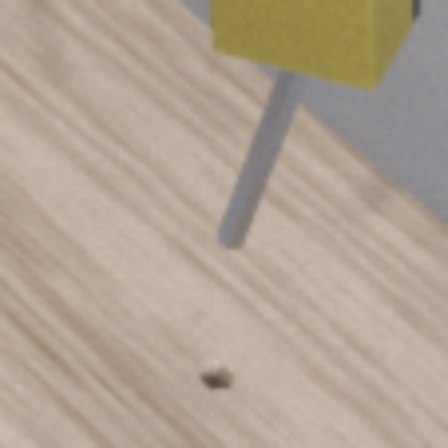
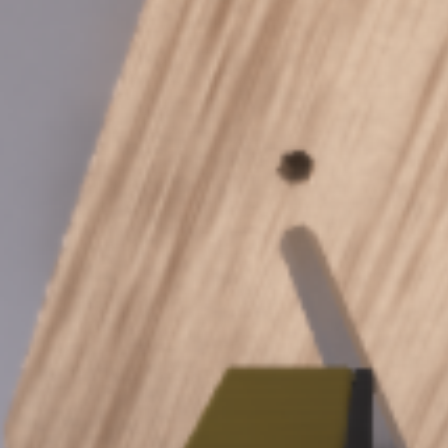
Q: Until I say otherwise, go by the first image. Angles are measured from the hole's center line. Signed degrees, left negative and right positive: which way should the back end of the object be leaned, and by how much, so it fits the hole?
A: -5°
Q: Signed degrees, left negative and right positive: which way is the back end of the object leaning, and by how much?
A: +5°
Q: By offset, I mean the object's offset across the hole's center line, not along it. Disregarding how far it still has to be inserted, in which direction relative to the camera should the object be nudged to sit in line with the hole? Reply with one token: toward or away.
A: toward
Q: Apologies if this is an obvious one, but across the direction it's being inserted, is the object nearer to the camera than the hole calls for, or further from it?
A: further
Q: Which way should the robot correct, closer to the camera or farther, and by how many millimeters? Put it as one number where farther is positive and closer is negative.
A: -0.7 mm
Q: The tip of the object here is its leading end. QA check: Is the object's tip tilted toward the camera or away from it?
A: The tip is tilted 11° toward the camera.
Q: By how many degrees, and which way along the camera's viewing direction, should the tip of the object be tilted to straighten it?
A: 11° away from the camera
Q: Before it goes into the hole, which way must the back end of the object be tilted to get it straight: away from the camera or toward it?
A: The back end must be tilted 11° toward the camera.
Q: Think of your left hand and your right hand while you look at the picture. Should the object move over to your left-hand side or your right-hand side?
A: It should move over to the right-hand side.
